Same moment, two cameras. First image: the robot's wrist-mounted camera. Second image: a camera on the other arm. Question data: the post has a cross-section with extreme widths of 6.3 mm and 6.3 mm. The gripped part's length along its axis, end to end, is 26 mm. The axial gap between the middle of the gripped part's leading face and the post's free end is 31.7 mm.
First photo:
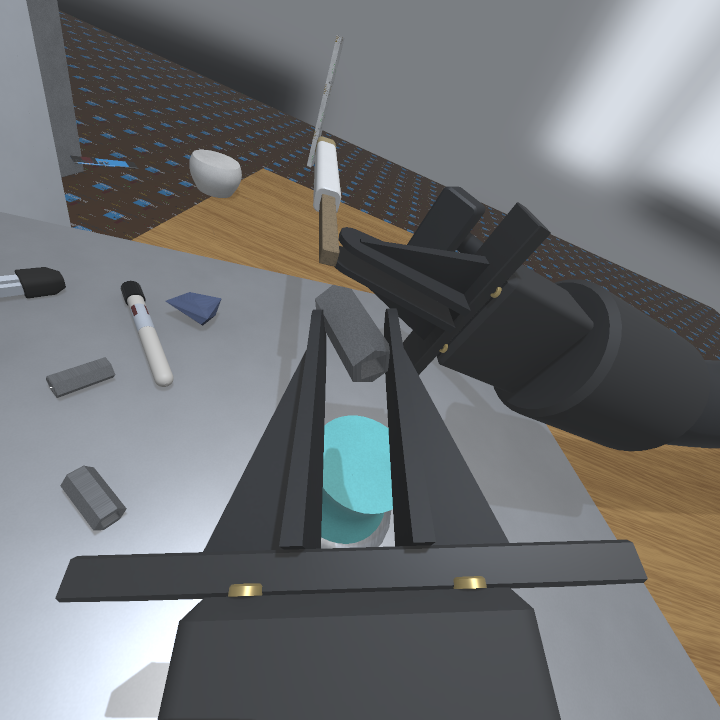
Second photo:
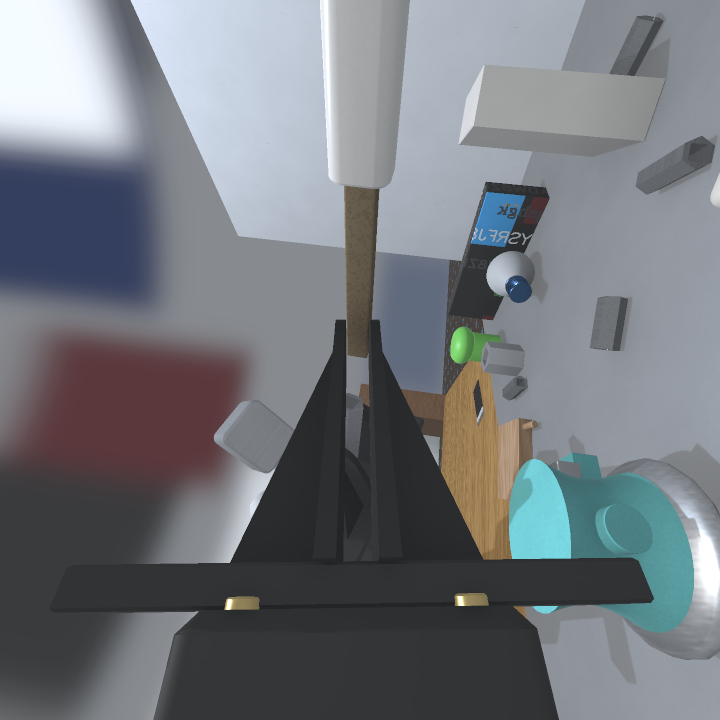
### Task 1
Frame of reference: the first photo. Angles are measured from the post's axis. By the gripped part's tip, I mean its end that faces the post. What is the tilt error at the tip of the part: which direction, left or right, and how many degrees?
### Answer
Left, 20°
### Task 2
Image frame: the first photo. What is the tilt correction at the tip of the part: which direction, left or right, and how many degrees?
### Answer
Right, 20°
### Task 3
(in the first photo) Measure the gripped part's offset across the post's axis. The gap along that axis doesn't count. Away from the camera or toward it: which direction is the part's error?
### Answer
Toward the camera.
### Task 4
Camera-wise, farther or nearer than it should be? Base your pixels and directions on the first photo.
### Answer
Nearer
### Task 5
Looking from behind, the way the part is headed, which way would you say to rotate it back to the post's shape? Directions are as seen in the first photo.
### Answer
Clockwise.
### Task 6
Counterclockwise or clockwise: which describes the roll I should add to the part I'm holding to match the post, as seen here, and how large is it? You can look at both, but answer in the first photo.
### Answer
Clockwise, 18°.
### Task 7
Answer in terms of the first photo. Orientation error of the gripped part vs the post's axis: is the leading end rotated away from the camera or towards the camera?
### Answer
towards
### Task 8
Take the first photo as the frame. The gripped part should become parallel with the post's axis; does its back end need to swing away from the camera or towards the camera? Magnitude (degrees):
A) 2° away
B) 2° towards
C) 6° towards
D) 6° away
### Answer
C
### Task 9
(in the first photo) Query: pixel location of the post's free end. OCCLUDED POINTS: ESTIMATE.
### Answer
(329, 258)
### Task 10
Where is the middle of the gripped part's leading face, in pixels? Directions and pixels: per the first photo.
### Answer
(333, 301)
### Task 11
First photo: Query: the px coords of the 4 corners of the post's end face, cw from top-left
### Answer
(323, 249), (338, 253), (334, 266), (320, 262)
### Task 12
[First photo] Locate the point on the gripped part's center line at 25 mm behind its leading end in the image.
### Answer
(370, 363)
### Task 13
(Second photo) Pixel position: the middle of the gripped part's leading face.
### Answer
(348, 401)
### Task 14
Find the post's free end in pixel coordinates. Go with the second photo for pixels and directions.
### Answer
(358, 350)
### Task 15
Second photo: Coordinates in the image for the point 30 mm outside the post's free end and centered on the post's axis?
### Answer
(357, 401)
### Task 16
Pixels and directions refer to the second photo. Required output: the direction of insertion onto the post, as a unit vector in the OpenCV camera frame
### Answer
[0.03, -0.64, -0.77]
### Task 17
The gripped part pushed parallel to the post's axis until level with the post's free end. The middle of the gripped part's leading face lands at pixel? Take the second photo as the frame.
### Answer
(347, 348)
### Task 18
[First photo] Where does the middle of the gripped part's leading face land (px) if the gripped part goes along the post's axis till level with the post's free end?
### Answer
(331, 249)
